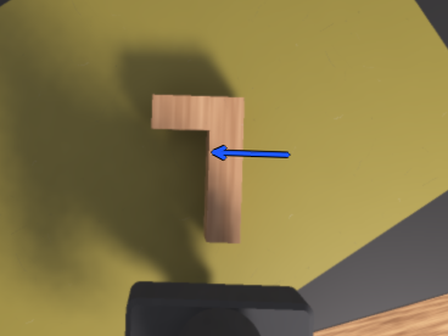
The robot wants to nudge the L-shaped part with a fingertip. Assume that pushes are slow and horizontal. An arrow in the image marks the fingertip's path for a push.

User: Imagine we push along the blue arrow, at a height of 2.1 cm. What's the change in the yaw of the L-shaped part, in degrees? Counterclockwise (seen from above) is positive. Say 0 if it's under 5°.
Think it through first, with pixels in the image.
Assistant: The push goes from (287, 154) to (214, 152).
In the image, it goes mostly left.
The center of mass is at (211, 152).
The push's line passes through the center of mass.
Pushing left, through the center of mass, slides it with almost no turn.
Answer: 0
